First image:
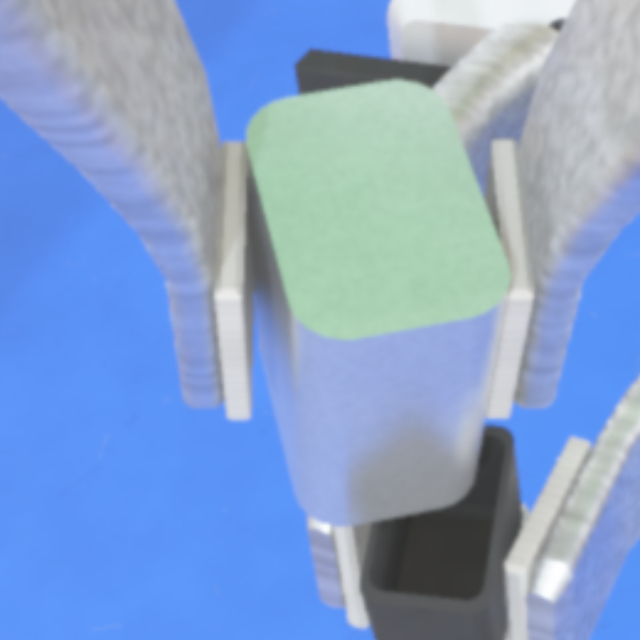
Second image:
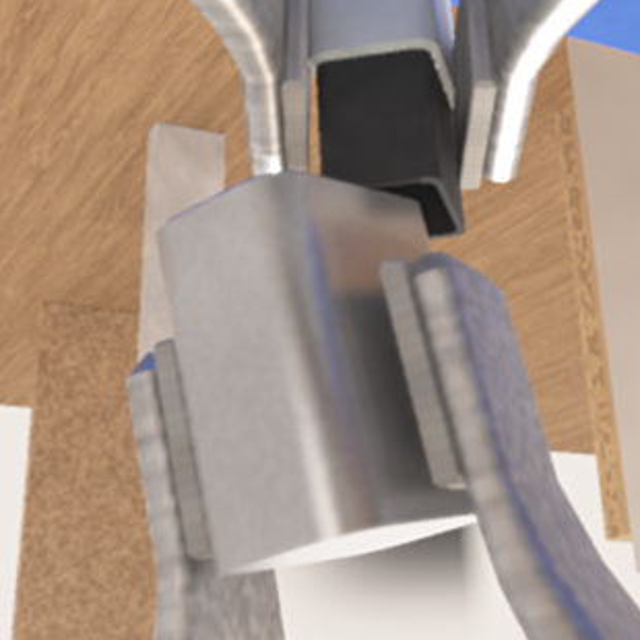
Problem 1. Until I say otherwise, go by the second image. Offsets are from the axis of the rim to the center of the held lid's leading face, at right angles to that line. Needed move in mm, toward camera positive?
-7.1 mm
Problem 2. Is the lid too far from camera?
No
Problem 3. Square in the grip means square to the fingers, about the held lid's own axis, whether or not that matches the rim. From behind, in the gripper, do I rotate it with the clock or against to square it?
with
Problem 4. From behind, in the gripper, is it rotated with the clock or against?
against
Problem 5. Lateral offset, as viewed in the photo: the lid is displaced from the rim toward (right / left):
Left
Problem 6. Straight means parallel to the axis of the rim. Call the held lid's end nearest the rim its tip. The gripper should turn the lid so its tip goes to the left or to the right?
So the tip goes to the right.
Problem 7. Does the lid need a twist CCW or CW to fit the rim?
It needs a 24° twist CW.
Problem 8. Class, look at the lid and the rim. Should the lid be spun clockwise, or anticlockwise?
clockwise
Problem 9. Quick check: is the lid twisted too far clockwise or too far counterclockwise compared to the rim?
counterclockwise
